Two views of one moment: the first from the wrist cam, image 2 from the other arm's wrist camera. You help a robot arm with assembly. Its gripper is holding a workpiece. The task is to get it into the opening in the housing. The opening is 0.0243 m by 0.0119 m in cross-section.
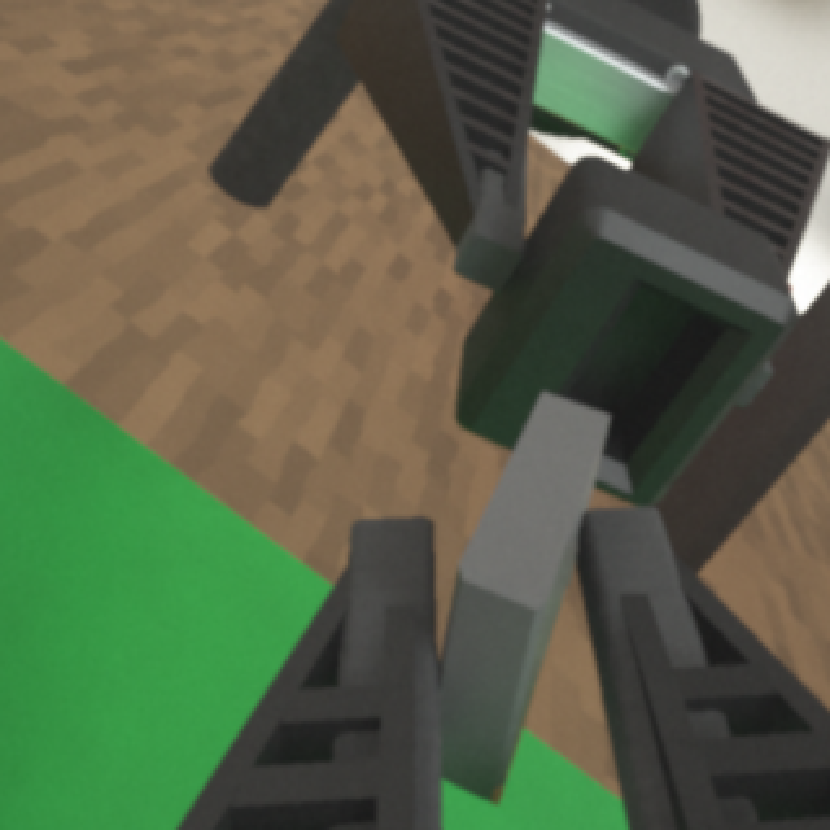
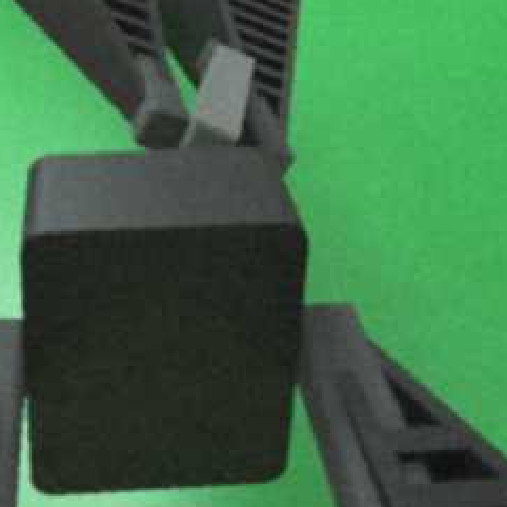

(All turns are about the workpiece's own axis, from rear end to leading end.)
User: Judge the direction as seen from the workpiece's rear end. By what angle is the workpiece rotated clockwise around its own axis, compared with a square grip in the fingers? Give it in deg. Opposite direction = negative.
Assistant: 10.3
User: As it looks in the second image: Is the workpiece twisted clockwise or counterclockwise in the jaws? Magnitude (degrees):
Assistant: 10.3° counterclockwise
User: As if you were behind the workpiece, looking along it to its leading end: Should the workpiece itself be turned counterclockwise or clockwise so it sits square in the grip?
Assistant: counterclockwise
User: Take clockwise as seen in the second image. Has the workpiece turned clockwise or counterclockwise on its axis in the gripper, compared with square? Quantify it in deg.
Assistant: 10.3° counterclockwise
